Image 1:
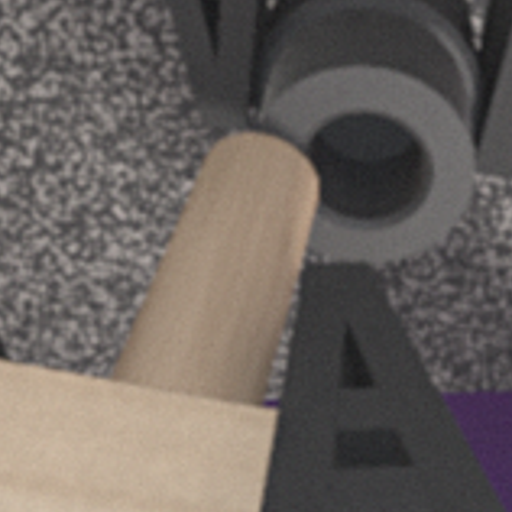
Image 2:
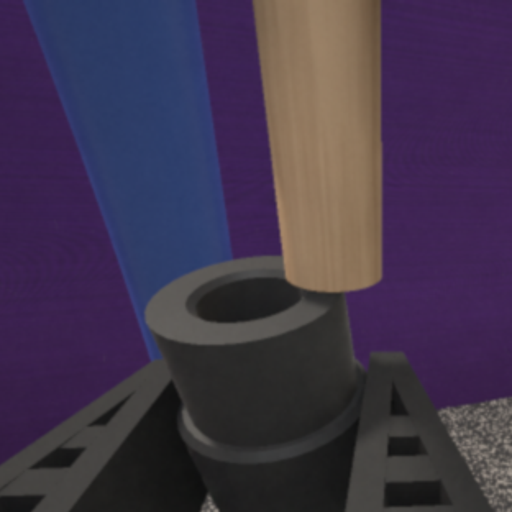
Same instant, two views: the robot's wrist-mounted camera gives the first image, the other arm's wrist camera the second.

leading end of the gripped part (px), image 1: (260, 183)
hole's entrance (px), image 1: (364, 172)
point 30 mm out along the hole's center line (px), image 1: (349, 425)
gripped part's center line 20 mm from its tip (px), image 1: (202, 351)
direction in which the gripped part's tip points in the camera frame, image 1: [0.04, -0.70, 0.72]
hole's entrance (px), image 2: (248, 293)
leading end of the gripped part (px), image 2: (334, 274)
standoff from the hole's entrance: 0.7 mm
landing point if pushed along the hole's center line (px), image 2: (335, 280)
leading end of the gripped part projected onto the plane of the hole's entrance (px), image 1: (261, 179)
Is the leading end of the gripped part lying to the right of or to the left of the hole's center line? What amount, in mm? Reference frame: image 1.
8.4 mm left
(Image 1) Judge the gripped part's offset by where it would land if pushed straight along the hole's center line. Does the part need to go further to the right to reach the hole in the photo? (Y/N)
Y
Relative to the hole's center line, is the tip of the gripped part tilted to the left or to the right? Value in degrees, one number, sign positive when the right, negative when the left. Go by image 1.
4
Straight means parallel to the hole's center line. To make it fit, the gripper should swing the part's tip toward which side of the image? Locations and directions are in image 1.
Left
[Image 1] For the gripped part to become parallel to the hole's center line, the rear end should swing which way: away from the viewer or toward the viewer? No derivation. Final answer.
toward
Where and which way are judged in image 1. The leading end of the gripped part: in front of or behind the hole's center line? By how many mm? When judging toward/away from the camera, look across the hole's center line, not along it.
2.3 mm behind
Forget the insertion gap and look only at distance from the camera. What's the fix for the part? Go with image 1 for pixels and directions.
Move it toward the camera.
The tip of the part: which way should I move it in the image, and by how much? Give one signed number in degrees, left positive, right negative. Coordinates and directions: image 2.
-6°
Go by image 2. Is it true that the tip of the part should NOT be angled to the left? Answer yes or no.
yes
